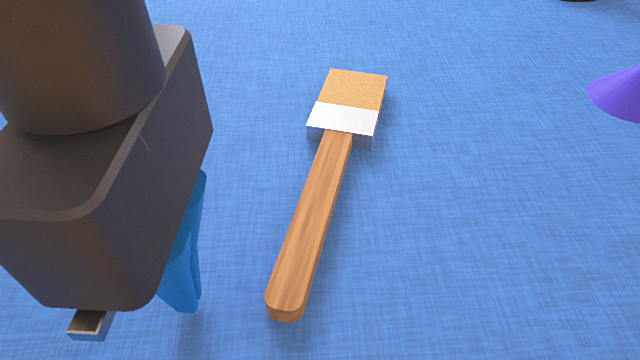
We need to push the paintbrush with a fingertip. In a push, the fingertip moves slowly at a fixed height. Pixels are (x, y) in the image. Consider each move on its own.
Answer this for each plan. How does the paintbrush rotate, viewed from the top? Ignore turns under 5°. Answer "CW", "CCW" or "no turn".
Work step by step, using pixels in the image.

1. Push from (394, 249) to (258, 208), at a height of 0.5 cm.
Center of mass: (336, 145)
Looking along the push, its line passes 6.3 cm left of the center of mass.
Pushing on the left turns it clockwise.
Answer: CW

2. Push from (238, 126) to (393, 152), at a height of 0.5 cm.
Center of mass: (336, 145)
Looking along the push, its line passes 0.5 cm left of the center of mass.
Pushing on the left turns it clockwise.
Answer: CW

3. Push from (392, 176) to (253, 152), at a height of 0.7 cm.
Center of mass: (336, 145)
Looking along the push, its line passes 2.0 cm left of the center of mass.
Pushing on the left turns it clockwise.
Answer: CW

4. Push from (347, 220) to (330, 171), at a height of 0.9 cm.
Center of mass: (336, 145)
Looking along the push, its line passes 1.0 cm left of the center of mass.
Pushing on the left turns it clockwise.
Answer: CW

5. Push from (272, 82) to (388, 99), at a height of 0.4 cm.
Center of mass: (336, 145)
Looking along the push, its line passes 6.0 cm left of the center of mass.
Pushing on the left turns it clockwise.
Answer: CW
